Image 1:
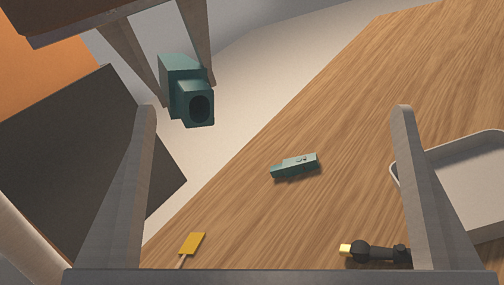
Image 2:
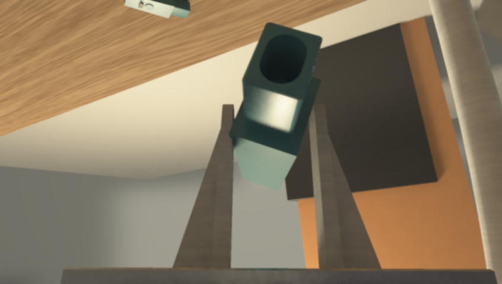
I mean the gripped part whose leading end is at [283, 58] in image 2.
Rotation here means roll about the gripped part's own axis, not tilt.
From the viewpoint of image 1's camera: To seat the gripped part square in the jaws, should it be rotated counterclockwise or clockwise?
counterclockwise
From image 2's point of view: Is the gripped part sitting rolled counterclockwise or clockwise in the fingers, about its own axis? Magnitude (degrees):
20 deg clockwise
